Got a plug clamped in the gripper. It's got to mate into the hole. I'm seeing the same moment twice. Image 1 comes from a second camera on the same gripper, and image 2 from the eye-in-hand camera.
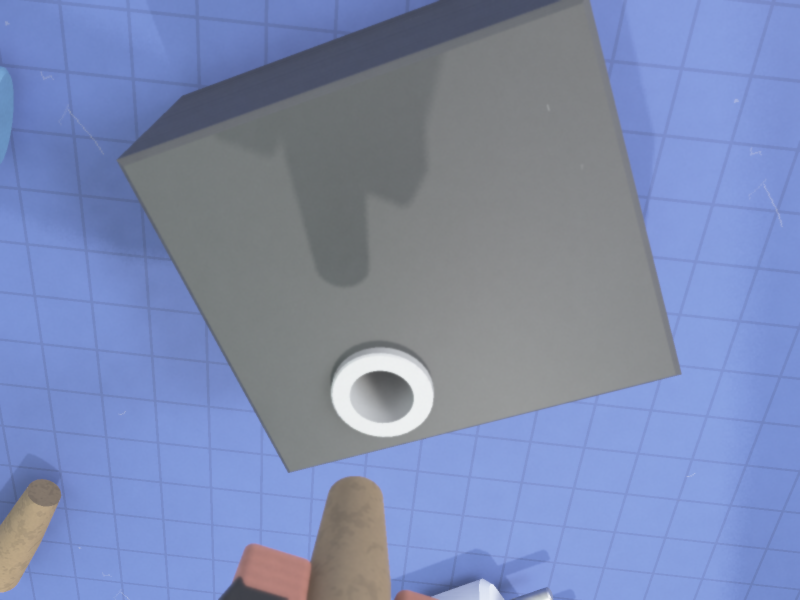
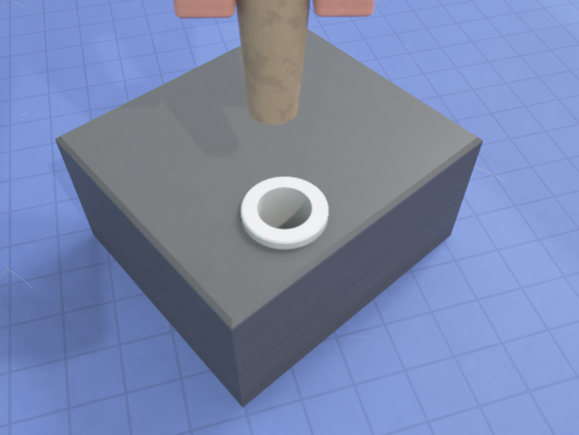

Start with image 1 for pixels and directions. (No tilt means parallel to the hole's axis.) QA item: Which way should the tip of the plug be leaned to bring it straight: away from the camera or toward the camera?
The tip should be leaned 6° toward the camera.

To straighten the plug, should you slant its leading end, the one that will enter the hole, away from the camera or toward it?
toward

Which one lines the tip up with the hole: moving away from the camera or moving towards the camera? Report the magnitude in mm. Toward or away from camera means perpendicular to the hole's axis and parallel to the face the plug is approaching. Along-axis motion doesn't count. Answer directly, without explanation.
0.2 mm away

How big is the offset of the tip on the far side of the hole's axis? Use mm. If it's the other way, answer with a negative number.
-0.2
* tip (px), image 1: [355, 499]
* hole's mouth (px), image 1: [381, 397]
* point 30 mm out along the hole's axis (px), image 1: [368, 497]
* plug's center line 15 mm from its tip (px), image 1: [350, 557]
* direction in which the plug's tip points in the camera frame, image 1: [0.00, -0.40, 0.92]
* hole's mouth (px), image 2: [284, 207]
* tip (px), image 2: [273, 110]
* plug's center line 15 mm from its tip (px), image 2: [273, 43]
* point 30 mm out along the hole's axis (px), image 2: [284, 113]
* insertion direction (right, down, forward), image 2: [0.00, 0.63, 0.77]
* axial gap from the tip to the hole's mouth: 31.0 mm
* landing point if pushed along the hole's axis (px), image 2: [275, 208]
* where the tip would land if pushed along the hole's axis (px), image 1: [371, 395]
